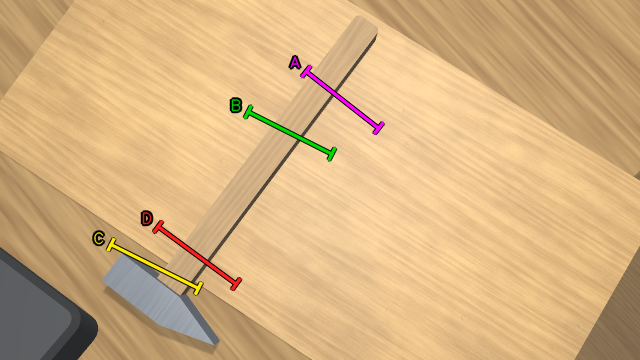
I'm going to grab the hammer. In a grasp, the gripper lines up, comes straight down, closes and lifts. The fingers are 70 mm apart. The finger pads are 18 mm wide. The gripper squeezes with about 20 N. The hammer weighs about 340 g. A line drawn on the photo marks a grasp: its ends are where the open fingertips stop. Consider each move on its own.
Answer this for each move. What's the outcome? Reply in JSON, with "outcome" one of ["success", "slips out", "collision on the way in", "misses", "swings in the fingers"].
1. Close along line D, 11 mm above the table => {"outcome": "success"}
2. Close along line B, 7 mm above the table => {"outcome": "swings in the fingers"}
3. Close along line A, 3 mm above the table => {"outcome": "swings in the fingers"}
